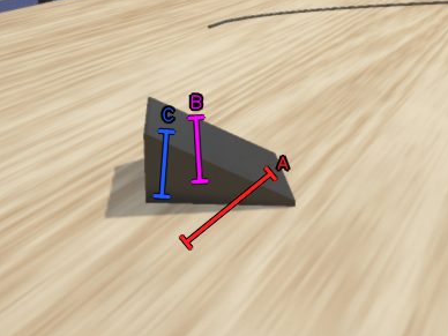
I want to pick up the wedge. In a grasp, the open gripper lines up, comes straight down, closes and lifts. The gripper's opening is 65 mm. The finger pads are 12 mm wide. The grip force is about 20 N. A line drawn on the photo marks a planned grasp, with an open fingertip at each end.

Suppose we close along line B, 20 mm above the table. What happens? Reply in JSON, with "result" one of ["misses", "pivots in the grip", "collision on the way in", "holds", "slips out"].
{"result": "holds"}
